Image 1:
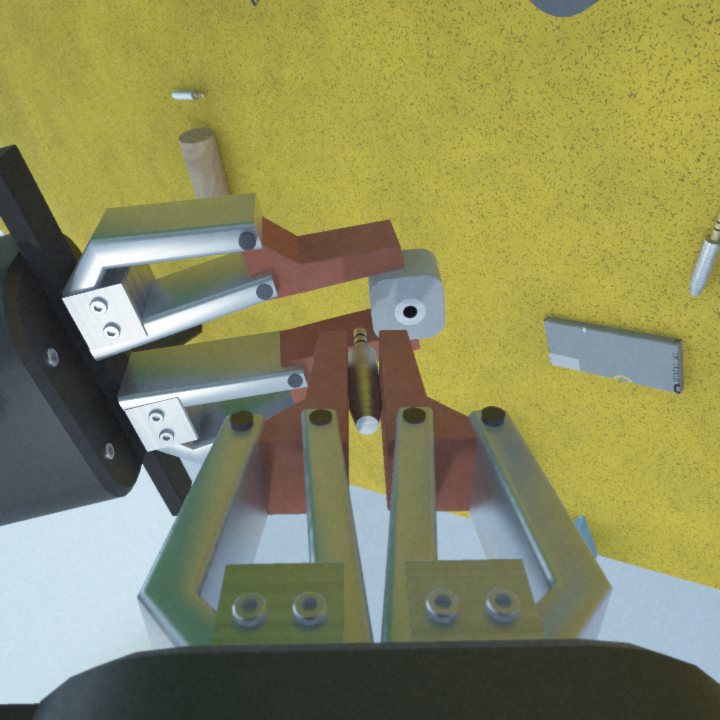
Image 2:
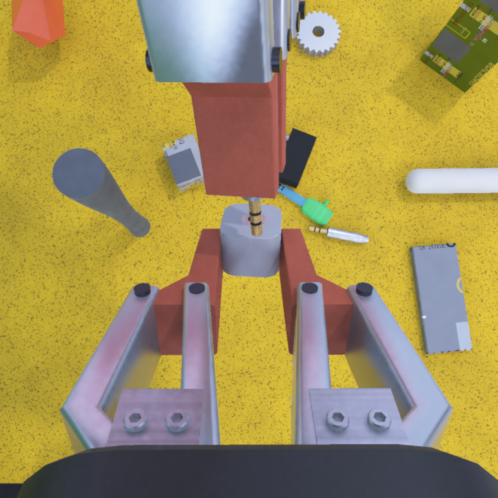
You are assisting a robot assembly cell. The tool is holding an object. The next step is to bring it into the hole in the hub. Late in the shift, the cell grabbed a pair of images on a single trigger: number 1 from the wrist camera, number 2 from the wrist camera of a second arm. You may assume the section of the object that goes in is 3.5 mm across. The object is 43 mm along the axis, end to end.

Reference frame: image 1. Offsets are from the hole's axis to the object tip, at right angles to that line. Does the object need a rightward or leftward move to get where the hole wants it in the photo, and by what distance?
Rightward, 14.4 mm

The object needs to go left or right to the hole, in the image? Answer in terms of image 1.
Right

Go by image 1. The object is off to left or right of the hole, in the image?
Left

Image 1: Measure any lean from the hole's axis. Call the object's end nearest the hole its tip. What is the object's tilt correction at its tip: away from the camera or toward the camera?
The tip needs 4° toward the camera.

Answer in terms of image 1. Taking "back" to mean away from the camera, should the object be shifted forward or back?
forward

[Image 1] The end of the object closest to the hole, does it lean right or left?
It leans left.
